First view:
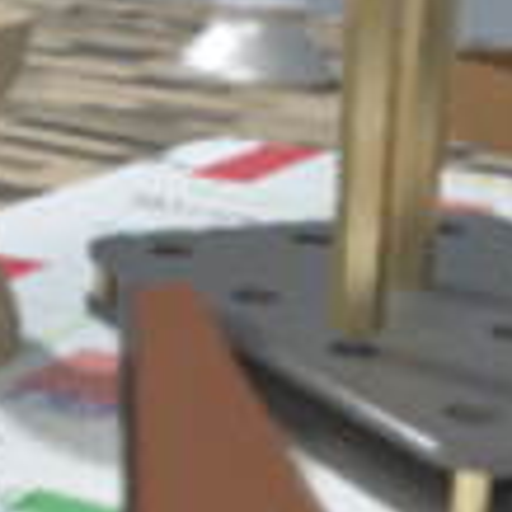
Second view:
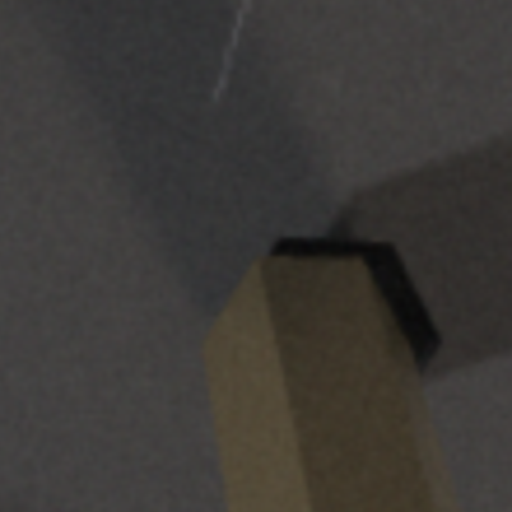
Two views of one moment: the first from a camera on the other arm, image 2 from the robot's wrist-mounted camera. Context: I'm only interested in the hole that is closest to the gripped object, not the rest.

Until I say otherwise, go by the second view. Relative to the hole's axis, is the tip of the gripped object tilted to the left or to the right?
left

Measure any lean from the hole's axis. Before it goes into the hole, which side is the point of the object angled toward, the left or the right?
It's angled toward the left.

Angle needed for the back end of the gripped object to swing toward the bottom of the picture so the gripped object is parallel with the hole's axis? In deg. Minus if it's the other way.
-4

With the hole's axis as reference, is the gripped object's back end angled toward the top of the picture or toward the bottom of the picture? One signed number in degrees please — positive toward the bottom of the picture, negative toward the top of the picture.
4
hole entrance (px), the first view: (356, 350)
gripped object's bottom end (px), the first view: (355, 329)
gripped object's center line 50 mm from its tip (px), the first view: (373, 37)
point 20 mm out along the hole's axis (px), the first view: (366, 235)
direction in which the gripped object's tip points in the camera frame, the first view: [0.00, 0.92, 0.40]
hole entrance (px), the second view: (331, 335)
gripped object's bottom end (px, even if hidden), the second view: (305, 342)
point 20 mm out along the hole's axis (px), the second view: (342, 448)
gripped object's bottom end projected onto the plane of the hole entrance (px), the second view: (304, 326)
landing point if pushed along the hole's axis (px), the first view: (354, 347)

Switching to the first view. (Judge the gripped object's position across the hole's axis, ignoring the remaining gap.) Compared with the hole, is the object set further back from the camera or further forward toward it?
Further back

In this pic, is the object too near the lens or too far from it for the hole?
Too far

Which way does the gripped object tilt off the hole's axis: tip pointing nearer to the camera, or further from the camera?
further

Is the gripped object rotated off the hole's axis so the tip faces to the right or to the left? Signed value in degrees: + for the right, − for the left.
2
